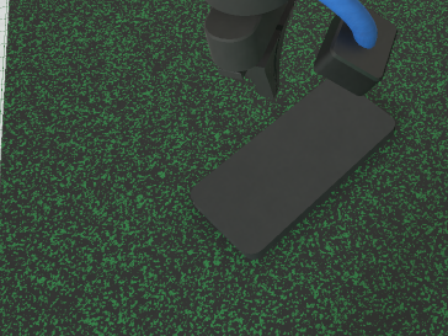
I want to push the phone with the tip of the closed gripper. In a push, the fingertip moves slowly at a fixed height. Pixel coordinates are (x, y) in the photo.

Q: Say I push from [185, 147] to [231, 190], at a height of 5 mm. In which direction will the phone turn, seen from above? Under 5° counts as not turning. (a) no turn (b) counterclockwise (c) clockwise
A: b
